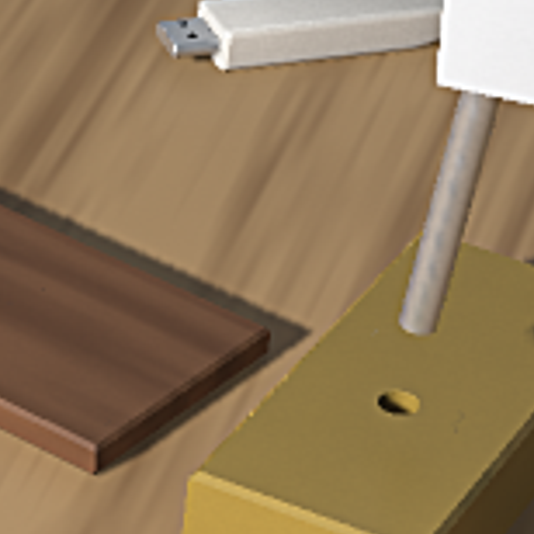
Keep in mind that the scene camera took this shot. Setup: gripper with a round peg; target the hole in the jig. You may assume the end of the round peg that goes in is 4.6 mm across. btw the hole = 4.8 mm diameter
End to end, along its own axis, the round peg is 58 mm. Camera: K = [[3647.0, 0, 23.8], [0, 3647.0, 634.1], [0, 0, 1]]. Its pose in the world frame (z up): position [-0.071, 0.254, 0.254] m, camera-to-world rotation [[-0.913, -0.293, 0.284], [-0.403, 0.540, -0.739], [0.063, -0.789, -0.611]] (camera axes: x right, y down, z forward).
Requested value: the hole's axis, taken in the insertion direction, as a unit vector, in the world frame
[0.00, 0.00, -1.00]
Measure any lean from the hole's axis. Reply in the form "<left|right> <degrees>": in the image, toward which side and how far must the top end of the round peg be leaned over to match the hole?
left 6
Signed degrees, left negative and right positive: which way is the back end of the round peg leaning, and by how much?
+6°
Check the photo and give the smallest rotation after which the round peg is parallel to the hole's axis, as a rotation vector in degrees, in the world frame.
[-2, 5, 0]
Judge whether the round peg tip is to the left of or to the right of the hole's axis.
right
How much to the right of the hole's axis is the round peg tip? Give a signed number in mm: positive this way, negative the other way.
1
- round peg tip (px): [417, 325]
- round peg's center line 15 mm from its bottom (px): [447, 216]
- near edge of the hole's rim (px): [397, 413]
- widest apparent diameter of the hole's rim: 40 px
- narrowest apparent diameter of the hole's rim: 22 px
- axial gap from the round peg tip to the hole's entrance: 11 mm
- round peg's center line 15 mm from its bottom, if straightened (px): [434, 215]
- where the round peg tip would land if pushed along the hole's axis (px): [405, 404]
